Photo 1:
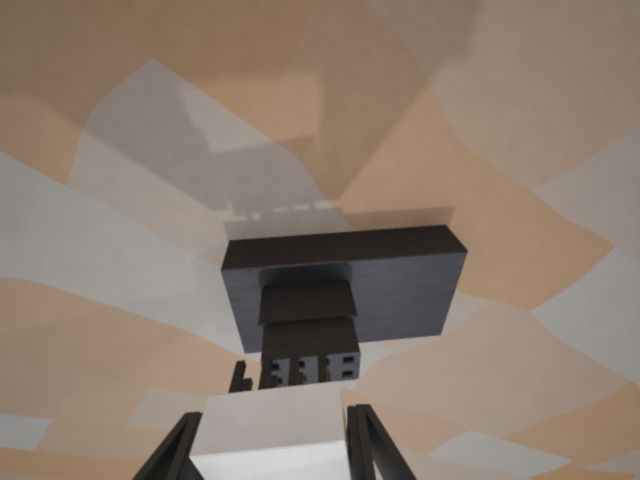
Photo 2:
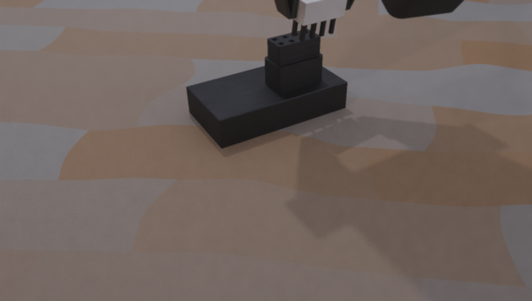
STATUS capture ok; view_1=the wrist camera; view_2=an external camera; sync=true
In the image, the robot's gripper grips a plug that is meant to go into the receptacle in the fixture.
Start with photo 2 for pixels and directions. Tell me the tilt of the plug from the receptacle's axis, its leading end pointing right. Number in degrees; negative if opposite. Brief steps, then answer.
Leading end at x=312, y=34
20 mm back along its center line: x=317, y=3
If it were straight, that would be at x=313, y=3
The difference has a component of 3.5 px right
At about 1.64 px/mm, that's 3.5 / 1.64 = 2.1 mm
Its back end leans asin(2.1 / 20) = 6° that way, so its leading end points left
So: -6
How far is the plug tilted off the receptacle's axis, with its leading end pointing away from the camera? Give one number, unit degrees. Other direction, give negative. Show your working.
If it were straight, the plug would be seen about 68° from end-on
It's seen about 66° from end-on
Its back end leans 68 - 66 = 2° toward the camera, so its leading end points away from the camera
So: 2
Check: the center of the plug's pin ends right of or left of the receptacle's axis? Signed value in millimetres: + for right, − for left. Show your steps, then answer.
Leading end at x=312, y=34, receptacle at x=294, y=37
Gap along the axis ≈ 3.4 mm
Pushed straight in, it lands at x=312, y=39
Its miss has a component of 18.3 px right
Scale that way ≈ 1.56 px/mm
Offset = 18.3 / 1.56 = 11.7 mm
So: 11.7
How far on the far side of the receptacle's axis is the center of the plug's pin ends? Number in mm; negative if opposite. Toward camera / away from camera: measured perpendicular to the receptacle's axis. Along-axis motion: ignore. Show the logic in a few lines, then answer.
Photo 2: leading end at x=312, y=34, receptacle at x=294, y=37
Photo 1: leading end at x=284, y=367, receptacle at x=312, y=370
Let g be the gap along the axis, d the offset away from photo 2's camera, and s the offset to the right in photo 2
s ≈ 11.8 mm
In photo 2 it looks 2.0 mm out along the axis: 0.93 g + 0.38 d - 0.01 s = 2.0
In photo 1 it looks -8.3 mm across the axis (right is positive): -0.55 d - 0.83 s = -8.3
Solving: g = 3.4 mm, d = -2.7 mm
So: -2.7
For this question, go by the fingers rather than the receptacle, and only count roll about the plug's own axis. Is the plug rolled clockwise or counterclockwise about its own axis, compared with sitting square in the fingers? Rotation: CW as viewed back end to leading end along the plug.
Counterclockwise
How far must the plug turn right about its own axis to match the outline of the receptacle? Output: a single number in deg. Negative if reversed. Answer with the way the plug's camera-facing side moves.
-6
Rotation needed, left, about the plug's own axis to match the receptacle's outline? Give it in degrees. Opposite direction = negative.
6
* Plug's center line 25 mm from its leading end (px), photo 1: x=275, y=463
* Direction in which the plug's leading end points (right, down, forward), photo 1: [-0.03, -0.48, 0.88]
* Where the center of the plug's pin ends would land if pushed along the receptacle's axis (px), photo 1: x=284, y=357
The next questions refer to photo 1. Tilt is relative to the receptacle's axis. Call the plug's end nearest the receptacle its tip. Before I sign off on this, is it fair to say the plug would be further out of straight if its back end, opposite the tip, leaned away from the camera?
No
